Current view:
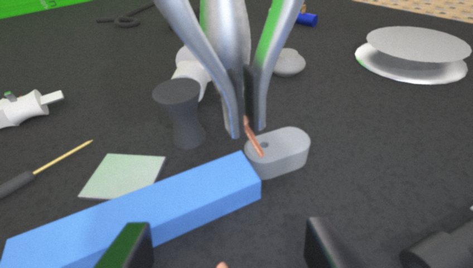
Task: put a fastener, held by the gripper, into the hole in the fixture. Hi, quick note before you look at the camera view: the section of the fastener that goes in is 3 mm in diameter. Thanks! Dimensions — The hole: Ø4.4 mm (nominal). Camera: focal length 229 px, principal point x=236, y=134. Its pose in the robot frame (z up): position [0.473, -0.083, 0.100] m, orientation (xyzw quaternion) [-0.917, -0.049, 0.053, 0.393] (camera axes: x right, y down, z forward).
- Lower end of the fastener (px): x=261, y=155
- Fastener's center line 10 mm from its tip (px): x=252, y=139
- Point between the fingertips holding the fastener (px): x=245, y=130
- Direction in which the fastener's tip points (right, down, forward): [0.46, 0.78, 0.41]
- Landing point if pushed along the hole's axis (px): x=261, y=158

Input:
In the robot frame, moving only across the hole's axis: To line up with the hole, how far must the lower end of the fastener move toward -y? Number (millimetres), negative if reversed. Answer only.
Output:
-9.8

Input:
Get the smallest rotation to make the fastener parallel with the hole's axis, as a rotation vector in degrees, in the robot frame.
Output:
[11, 26, 0]

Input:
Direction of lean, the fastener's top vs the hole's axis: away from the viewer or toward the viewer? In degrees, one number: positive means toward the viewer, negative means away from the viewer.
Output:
-12

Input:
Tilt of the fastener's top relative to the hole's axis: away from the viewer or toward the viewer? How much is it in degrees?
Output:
12° away

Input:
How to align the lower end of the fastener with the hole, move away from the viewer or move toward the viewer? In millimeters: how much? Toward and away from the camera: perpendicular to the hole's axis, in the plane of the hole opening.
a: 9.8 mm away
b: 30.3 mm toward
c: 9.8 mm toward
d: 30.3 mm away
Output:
a

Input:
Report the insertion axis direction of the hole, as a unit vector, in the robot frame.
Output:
[0.00, 0.00, -1.00]

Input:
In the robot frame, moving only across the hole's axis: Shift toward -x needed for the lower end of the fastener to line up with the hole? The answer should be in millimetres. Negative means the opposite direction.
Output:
-0.5
